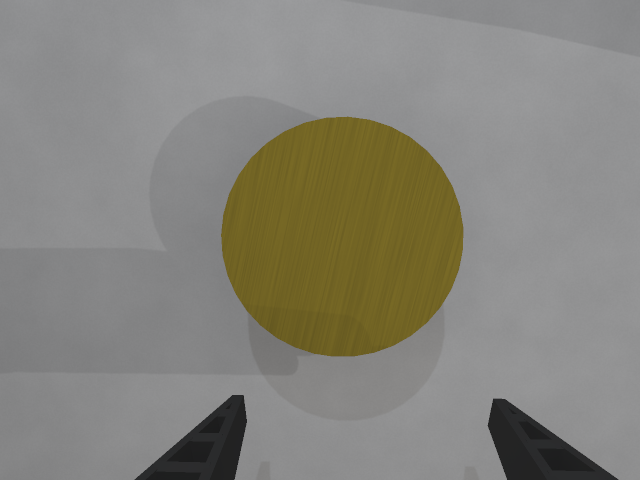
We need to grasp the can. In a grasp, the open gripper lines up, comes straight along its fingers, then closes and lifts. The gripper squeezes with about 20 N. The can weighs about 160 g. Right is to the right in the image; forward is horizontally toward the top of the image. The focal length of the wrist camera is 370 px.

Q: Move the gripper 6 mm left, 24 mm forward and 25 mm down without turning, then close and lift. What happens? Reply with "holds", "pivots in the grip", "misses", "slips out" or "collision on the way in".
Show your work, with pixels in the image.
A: Open fingertips: [245, 320] and [454, 321]
Their height above the table: 15 mm
Way in: clear.
The fingers overlap it by 21 mm from their tips.
They meet a corner or a slope.
That's too steep for friction to hold.
Answer: slips out
